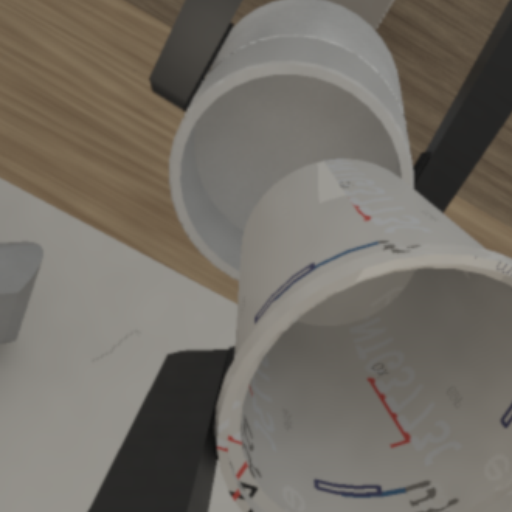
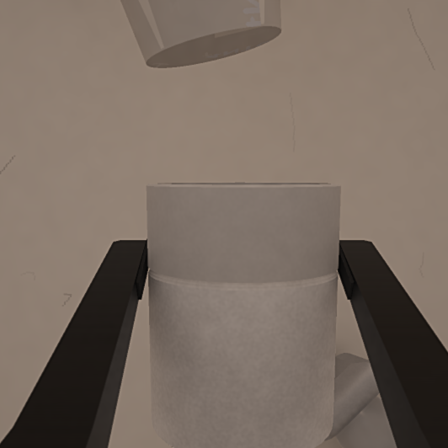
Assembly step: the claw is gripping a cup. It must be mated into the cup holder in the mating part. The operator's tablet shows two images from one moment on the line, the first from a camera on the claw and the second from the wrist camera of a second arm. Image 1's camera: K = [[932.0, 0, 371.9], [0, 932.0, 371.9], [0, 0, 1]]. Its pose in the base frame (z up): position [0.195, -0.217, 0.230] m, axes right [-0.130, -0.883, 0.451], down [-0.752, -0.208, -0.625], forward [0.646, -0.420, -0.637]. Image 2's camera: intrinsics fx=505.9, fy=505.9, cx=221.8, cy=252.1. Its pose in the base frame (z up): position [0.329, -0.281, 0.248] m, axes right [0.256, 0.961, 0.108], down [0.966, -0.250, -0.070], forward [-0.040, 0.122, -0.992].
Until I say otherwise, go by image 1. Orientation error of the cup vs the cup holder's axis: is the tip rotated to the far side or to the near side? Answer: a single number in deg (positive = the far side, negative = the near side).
-3

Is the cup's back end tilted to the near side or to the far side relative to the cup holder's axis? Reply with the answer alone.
Far side

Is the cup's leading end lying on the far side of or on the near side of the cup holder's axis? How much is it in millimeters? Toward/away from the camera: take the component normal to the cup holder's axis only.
2 mm to the near side

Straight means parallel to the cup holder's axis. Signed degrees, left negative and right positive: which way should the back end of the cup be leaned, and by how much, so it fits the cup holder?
-13°

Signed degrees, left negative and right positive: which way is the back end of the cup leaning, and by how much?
+13°
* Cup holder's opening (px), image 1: (291, 186)
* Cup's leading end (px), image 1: (335, 248)
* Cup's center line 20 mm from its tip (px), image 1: (370, 329)
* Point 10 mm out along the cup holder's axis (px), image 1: (287, 211)
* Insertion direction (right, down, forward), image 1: [-0.02, -0.53, 0.85]
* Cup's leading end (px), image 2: (213, 48)
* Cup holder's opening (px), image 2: (242, 183)
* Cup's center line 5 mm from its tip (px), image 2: (207, 20)
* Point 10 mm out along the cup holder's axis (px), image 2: (243, 132)
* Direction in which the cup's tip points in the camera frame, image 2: [0.22, 0.95, 0.20]
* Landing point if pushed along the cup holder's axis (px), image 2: (213, 183)
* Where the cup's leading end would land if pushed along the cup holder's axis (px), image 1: (338, 182)

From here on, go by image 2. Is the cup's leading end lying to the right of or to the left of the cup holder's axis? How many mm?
6 mm left

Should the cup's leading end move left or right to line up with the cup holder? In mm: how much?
6 mm right
